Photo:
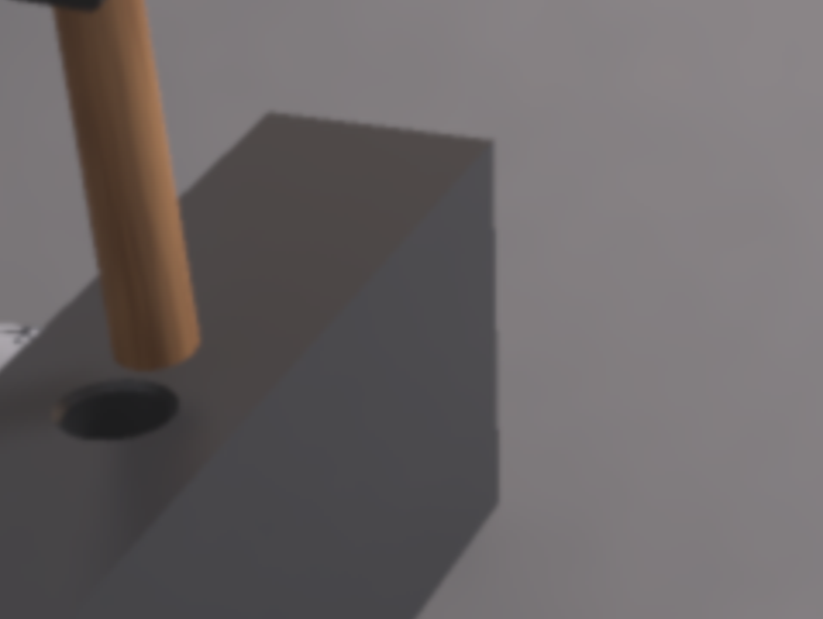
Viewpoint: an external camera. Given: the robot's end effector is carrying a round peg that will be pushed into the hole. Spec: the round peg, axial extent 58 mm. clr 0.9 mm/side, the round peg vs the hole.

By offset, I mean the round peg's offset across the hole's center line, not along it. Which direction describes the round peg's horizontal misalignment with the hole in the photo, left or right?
Right
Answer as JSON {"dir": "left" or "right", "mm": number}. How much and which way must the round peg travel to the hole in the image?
{"dir": "left", "mm": 3}
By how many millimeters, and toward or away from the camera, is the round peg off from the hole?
4 mm away from the camera.
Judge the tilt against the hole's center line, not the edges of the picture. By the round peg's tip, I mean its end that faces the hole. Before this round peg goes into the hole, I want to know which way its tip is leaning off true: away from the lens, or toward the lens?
Away from the lens
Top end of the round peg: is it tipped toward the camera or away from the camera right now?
toward
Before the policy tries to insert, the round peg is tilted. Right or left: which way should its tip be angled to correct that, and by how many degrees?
Left, 5.6 degrees
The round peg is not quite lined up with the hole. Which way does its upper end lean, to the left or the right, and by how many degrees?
To the left, 5.6°
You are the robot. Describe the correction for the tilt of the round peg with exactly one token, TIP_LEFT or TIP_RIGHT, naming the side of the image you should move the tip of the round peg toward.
TIP_LEFT
